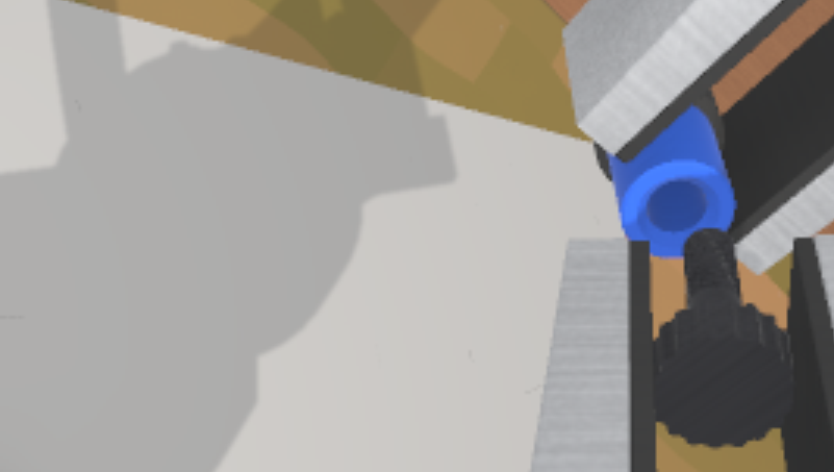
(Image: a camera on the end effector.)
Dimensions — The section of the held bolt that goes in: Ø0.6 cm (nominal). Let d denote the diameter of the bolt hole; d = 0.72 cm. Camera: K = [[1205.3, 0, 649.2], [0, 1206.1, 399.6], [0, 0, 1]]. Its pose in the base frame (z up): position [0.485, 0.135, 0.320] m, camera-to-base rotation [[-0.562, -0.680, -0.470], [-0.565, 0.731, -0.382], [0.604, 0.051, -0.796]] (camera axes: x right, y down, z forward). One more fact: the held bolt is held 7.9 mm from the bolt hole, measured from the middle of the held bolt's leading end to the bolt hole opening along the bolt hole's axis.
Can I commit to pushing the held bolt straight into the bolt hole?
No. Swing the held bolt's back end 5.8° to the right and 3.8° away from the viewer, pivoting on its tip. Move the held bolt 2.3 mm to the left. Then slide it straight in.
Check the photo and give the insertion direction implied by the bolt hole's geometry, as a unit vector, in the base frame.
[0.19, -0.70, -0.69]
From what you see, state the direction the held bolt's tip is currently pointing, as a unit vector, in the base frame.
[0.10, -0.76, -0.65]
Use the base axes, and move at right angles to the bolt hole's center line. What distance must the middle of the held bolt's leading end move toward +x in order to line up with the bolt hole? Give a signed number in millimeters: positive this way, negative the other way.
+0.9
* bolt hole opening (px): (678, 213)
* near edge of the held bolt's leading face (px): (703, 227)
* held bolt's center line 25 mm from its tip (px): (722, 393)
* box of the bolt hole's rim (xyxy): [648, 186, 708, 238]
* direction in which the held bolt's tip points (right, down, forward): [-0.02, -0.65, 0.76]
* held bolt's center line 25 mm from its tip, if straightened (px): (751, 399)
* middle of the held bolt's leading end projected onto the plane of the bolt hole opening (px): (697, 209)
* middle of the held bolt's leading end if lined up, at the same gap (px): (688, 252)
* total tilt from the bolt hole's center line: 6.9°
